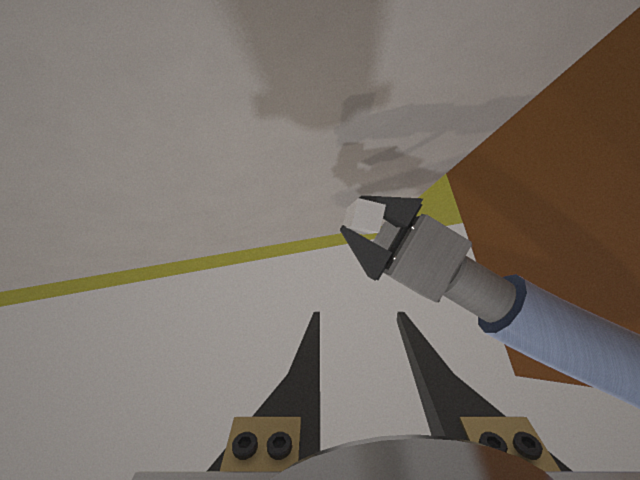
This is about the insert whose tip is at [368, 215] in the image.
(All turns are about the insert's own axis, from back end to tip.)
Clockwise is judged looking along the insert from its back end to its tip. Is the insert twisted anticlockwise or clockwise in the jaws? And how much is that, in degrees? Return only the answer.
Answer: 17° clockwise

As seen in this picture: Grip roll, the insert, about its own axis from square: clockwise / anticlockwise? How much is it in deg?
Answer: 17° anticlockwise

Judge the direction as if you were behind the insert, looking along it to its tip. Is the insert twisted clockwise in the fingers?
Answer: yes

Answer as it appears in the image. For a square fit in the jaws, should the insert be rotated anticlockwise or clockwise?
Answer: clockwise
